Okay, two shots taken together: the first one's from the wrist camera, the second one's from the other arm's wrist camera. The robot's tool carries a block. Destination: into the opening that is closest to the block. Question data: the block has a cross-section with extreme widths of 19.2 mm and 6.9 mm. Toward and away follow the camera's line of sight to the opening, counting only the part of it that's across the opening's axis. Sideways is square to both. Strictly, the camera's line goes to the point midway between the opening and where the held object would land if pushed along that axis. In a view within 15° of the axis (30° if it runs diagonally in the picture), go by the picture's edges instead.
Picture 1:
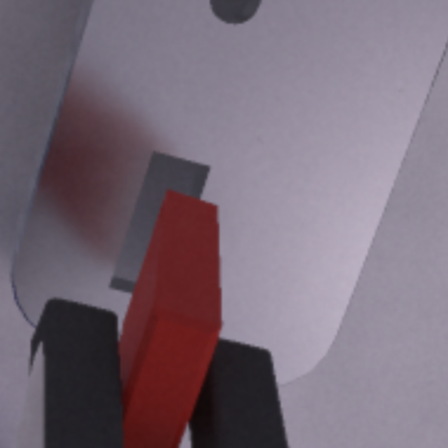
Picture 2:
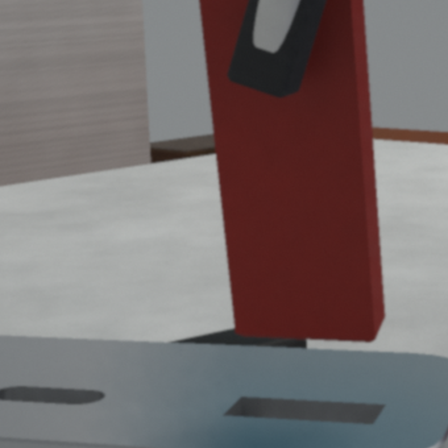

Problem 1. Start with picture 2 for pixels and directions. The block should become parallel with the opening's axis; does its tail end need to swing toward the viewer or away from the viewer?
Away
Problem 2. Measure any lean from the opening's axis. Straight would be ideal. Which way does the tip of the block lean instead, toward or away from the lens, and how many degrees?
Away from the lens, 12°
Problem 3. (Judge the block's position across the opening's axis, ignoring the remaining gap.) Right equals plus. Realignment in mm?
-1 mm
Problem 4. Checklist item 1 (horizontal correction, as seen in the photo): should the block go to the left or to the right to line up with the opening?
Left
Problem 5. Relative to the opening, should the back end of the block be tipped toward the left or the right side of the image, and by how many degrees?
Toward the right side, 3 degrees
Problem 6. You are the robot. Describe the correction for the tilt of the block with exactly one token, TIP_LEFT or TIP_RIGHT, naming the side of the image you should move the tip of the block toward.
TIP_LEFT
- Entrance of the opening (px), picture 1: (159, 227)
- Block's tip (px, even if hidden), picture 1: (170, 262)
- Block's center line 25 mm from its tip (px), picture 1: (164, 322)
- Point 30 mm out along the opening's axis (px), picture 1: (201, 304)
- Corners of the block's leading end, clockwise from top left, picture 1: (171, 195), (209, 207), (168, 327), (131, 315)
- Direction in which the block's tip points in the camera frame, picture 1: [0.10, -0.26, 0.96]
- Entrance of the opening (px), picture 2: (304, 410)
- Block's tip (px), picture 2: (310, 330)
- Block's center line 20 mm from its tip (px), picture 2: (298, 192)
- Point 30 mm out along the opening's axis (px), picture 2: (296, 193)
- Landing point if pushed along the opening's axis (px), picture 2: (313, 410)
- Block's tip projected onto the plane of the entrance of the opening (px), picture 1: (156, 236)
